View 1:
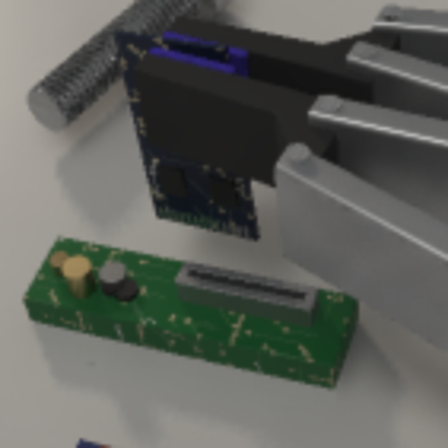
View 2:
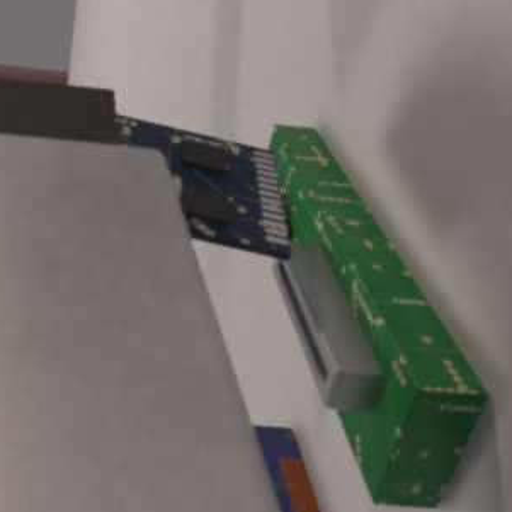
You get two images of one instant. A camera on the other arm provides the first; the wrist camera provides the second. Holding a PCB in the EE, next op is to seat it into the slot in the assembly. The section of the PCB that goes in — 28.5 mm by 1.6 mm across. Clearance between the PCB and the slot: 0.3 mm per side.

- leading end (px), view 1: [207, 227]
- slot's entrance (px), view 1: [246, 284]
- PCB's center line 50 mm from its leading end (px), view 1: [171, 53]
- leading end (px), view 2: [280, 201]
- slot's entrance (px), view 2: [299, 314]
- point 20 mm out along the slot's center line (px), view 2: [178, 304]
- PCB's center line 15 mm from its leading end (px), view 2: [196, 181]
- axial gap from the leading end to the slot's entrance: 2.5 mm
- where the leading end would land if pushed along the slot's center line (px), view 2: [295, 203]
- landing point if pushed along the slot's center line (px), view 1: [208, 234]

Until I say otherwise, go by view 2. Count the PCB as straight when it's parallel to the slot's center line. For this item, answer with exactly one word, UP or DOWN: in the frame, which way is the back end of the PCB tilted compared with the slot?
UP

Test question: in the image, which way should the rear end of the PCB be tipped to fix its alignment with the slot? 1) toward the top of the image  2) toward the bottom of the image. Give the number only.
2

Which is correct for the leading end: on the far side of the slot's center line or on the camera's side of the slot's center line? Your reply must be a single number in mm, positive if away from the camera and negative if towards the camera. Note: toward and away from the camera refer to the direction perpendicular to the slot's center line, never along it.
+4.9

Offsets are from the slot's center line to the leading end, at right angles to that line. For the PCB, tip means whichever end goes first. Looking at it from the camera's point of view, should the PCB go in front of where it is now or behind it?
front

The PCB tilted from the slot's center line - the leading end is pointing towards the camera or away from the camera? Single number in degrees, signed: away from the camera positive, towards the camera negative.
-1

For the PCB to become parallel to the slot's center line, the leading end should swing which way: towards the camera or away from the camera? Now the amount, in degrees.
away, 1°

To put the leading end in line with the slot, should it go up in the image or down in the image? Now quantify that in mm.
down, 18.4 mm

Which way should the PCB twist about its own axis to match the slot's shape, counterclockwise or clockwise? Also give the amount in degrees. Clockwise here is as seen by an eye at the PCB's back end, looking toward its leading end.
counterclockwise, 8°
